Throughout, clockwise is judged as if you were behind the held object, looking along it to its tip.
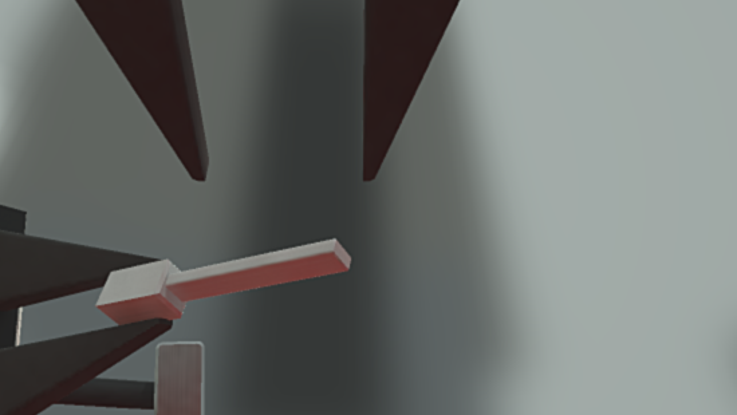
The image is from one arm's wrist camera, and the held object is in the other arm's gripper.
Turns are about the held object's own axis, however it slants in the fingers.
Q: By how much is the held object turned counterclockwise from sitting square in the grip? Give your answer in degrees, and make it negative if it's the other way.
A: +25.2
